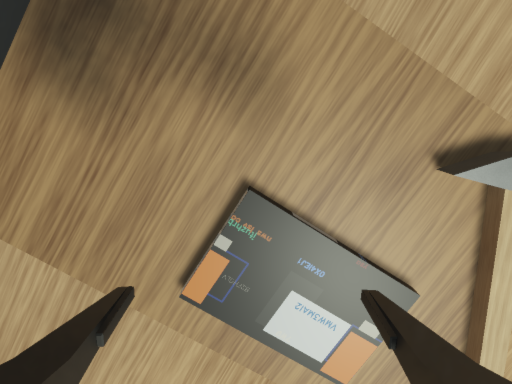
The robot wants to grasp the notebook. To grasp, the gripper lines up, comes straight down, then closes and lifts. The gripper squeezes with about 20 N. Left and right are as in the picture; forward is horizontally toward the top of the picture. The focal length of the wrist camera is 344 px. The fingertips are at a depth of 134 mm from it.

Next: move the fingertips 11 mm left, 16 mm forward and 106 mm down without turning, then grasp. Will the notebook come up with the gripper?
No.
